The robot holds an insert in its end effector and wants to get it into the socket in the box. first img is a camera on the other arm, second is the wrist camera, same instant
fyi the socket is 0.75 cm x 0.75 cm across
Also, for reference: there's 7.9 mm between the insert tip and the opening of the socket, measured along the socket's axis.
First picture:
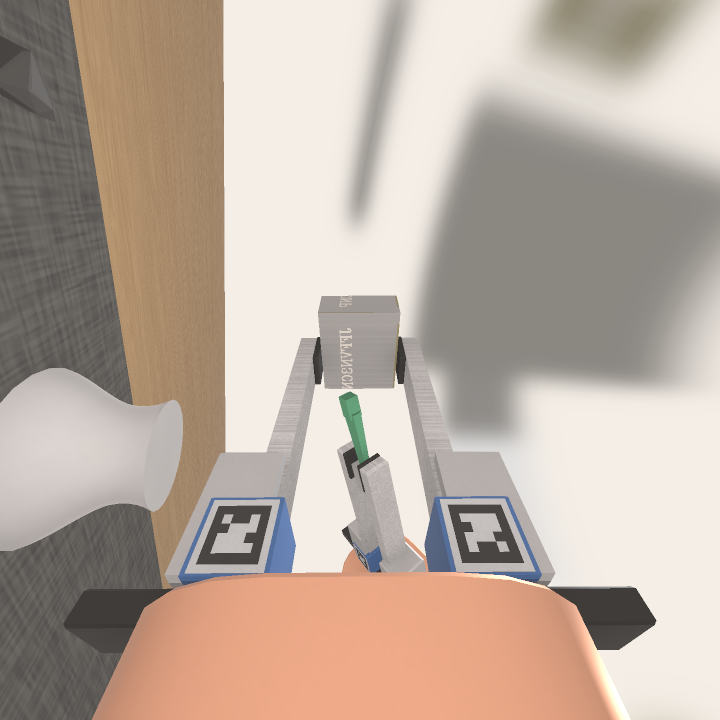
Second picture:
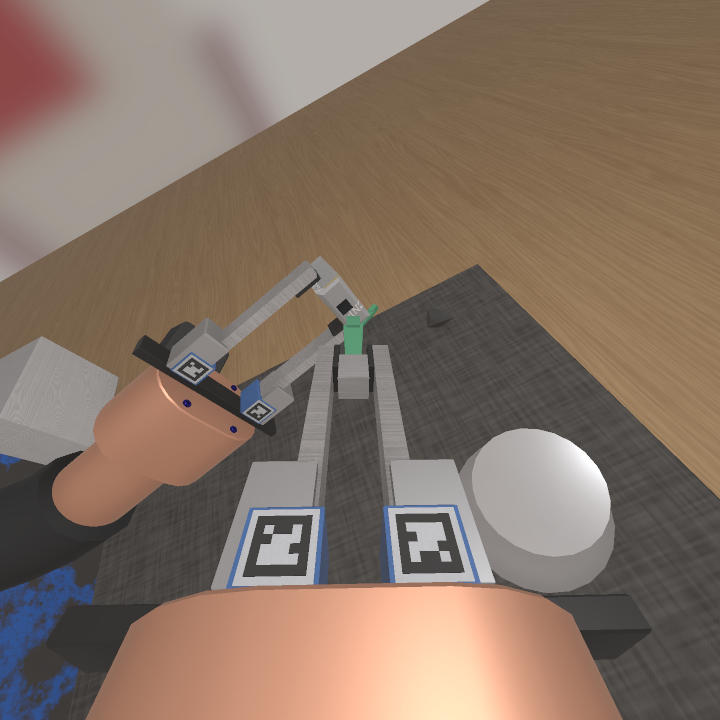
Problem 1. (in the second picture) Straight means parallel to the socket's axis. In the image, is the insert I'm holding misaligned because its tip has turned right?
Yes

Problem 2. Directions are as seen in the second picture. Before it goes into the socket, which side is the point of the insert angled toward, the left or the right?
It's angled toward the right.

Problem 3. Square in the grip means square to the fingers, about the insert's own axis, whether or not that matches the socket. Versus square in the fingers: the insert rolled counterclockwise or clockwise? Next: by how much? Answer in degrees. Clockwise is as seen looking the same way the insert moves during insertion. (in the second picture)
0°

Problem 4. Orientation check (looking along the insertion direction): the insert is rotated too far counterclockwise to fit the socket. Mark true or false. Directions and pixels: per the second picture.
False

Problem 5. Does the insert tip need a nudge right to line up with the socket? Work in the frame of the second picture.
no

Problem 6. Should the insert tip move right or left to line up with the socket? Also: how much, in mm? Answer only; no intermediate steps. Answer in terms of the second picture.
2 mm left

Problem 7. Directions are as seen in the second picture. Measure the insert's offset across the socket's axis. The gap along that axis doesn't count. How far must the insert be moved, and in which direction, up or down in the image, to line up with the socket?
6 mm up

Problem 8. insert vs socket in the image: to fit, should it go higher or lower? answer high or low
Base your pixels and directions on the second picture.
high
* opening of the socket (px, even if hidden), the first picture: (359, 382)
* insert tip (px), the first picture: (347, 395)
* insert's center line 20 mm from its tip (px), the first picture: (355, 428)
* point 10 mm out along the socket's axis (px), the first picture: (359, 396)
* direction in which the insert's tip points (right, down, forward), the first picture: [-0.20, -0.91, -0.35]
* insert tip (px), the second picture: (353, 321)
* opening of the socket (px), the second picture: (344, 307)
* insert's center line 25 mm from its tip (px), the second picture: (353, 343)
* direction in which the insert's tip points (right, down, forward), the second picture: [-0.02, -0.53, 0.85]
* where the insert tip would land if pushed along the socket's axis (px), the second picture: (348, 316)
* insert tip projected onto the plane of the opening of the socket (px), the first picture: (347, 384)

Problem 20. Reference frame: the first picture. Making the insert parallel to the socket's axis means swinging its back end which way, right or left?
left

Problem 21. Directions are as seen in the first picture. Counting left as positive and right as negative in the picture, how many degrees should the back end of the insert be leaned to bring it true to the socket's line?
11°

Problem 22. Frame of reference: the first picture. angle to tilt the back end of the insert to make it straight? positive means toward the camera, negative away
-16°

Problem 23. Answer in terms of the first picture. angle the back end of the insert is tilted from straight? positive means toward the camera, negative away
+16°
